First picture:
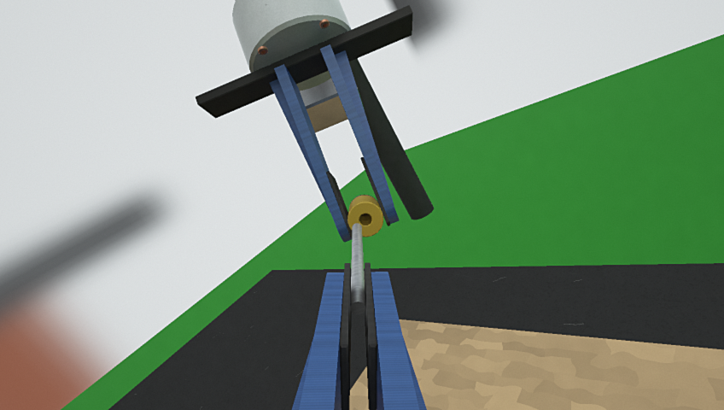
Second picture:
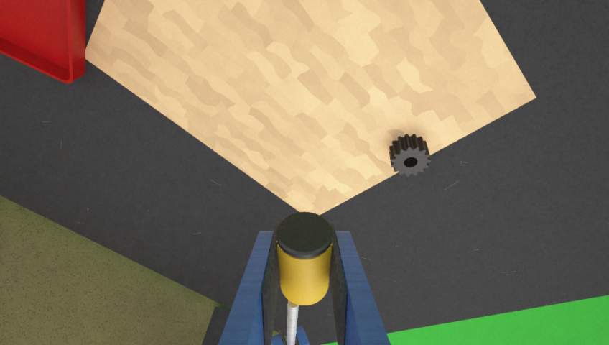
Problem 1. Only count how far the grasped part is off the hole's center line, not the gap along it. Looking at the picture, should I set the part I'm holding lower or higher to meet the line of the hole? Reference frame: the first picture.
higher
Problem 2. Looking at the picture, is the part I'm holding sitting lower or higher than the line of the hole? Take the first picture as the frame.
lower
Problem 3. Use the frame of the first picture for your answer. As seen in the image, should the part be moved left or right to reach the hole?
Right
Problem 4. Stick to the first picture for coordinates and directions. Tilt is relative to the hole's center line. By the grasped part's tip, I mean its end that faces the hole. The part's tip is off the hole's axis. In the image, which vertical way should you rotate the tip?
Down
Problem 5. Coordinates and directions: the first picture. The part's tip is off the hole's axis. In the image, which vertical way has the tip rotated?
Up
